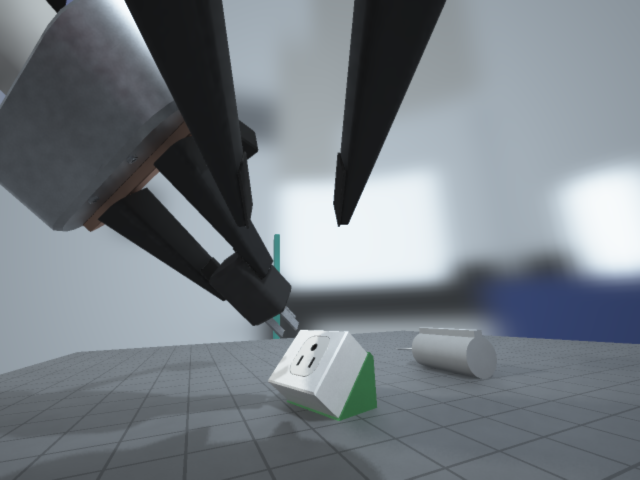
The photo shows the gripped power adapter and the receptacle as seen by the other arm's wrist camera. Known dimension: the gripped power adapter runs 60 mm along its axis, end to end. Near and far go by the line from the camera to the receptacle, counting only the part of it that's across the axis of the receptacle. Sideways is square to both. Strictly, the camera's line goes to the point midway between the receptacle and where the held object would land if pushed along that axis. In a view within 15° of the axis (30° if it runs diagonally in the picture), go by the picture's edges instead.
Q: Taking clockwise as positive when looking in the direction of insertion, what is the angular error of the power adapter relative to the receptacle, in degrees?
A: -28°
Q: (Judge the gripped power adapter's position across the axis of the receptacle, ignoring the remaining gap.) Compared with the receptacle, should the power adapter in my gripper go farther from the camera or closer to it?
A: It should go closer to the camera.
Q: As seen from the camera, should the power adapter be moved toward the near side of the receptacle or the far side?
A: near
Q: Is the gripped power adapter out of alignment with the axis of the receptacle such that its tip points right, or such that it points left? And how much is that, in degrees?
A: 0°
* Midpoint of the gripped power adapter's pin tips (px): (291, 325)
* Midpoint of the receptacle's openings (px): (309, 354)
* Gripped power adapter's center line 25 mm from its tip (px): (267, 299)
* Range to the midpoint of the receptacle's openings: 21.0 cm
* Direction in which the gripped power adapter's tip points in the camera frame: [0.60, 0.74, 0.29]
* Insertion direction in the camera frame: [0.59, 0.75, 0.30]
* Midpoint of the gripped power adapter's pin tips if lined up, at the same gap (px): (288, 332)
